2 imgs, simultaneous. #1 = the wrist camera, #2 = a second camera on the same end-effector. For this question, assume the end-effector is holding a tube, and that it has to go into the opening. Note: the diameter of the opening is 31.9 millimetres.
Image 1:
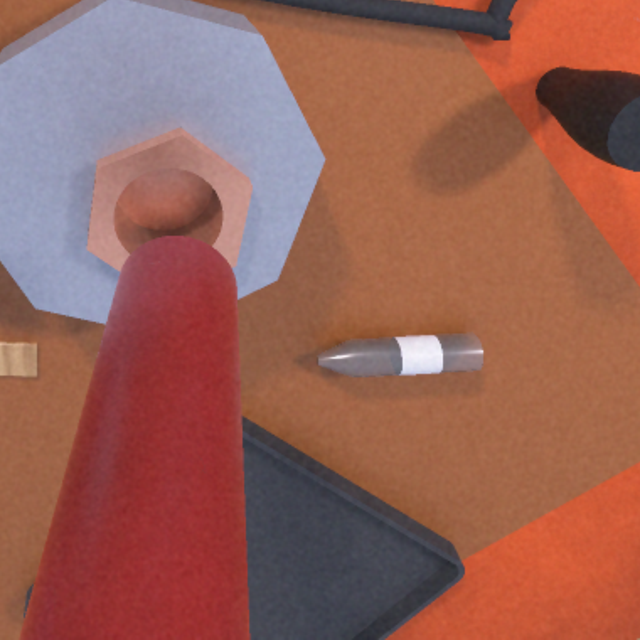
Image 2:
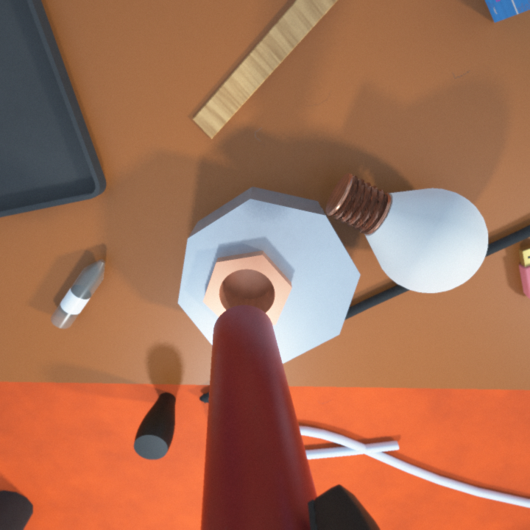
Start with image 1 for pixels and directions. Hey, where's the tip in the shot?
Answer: [177, 289]

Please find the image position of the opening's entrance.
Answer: [168, 219]

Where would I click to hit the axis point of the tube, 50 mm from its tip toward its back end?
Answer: [160, 429]

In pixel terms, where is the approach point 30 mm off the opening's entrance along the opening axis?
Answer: [175, 270]

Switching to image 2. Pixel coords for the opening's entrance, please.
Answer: [247, 294]

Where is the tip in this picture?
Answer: [243, 332]

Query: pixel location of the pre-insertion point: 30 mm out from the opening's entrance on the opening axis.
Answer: [244, 322]

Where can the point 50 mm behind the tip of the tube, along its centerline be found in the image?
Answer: [250, 401]

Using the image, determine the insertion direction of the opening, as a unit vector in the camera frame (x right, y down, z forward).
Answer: [0.00, -0.39, 0.92]

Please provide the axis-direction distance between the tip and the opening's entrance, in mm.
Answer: 39.5 mm

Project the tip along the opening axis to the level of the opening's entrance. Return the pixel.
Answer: [247, 294]

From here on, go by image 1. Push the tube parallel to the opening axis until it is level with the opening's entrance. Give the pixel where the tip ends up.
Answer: [167, 218]

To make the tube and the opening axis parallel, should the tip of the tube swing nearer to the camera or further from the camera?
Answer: Nearer

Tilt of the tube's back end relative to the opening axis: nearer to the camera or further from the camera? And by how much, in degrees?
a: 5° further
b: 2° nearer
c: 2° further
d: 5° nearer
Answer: b

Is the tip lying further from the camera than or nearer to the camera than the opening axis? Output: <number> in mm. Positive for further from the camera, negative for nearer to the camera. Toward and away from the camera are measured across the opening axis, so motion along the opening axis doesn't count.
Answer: -0.1

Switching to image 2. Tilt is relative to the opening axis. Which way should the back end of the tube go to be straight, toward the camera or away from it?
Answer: Away from the camera, by 5°.

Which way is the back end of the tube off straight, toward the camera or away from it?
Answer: Toward the camera, by 5°.
